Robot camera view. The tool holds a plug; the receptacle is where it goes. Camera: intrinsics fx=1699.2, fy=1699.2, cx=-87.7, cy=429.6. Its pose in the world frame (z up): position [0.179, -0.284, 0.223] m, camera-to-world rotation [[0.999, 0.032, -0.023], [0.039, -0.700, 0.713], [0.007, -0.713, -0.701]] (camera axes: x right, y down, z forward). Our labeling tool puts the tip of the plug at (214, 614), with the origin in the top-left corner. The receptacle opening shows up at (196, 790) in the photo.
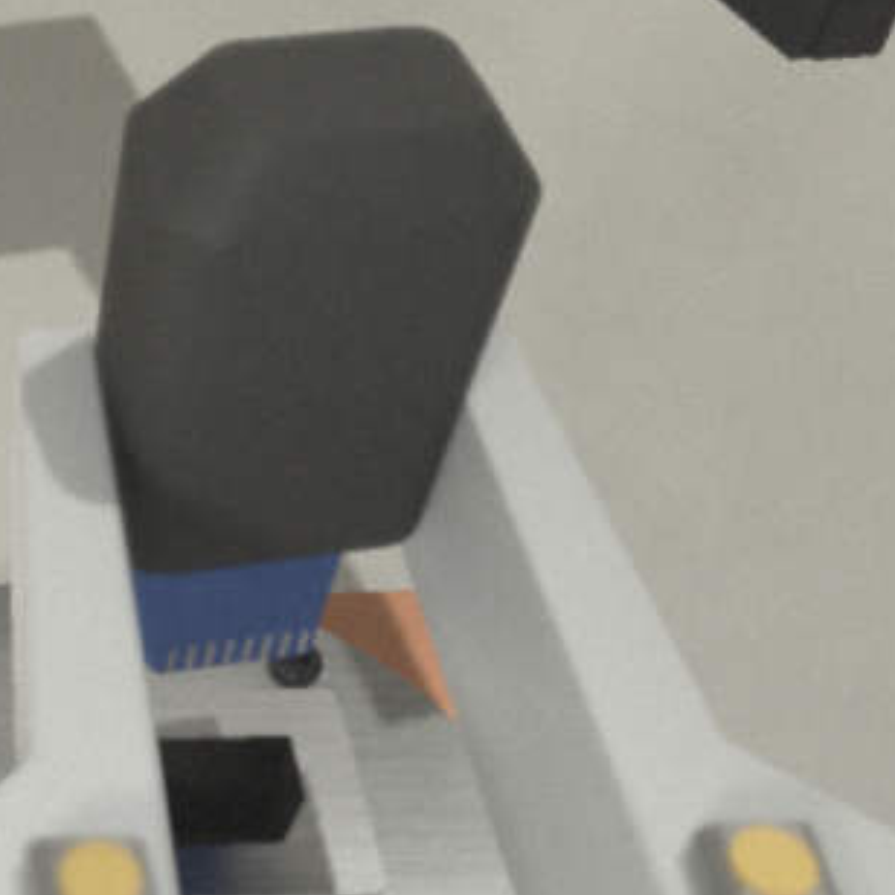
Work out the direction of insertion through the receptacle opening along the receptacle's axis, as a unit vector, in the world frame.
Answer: [0.00, 0.00, -1.00]
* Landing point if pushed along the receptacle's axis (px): (188, 741)
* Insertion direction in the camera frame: [-0.01, 0.71, 0.70]
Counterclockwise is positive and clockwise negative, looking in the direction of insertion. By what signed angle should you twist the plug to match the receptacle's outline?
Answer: -8°
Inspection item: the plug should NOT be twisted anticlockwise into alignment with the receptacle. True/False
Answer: True
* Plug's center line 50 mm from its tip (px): (323, 182)
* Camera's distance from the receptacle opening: 17.1 cm
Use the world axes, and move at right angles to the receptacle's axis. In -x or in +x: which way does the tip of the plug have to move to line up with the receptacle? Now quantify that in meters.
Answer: +x, 0.0004 m
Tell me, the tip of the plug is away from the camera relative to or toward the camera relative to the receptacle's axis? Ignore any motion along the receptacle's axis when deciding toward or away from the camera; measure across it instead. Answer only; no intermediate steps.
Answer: Away
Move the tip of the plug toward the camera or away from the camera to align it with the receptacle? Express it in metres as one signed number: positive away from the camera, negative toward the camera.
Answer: -0.0054
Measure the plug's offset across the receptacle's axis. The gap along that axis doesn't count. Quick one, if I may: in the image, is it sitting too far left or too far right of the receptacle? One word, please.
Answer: left
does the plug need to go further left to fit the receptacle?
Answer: no
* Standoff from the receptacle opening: 0.0199 m
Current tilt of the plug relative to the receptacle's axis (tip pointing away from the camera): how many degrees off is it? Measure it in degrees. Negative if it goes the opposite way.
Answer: +2
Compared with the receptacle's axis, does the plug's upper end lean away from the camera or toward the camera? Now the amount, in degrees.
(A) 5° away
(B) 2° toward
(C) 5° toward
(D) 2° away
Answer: B
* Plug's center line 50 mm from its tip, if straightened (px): (307, 161)
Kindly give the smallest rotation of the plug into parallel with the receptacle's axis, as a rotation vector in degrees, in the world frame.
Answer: [-3, -1, 0]
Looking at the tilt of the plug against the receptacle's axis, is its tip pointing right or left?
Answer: Left
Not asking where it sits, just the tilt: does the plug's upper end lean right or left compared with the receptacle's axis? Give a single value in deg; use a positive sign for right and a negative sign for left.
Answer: +2
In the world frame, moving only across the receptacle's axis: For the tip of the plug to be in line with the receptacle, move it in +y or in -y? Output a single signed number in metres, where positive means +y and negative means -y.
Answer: -0.0056
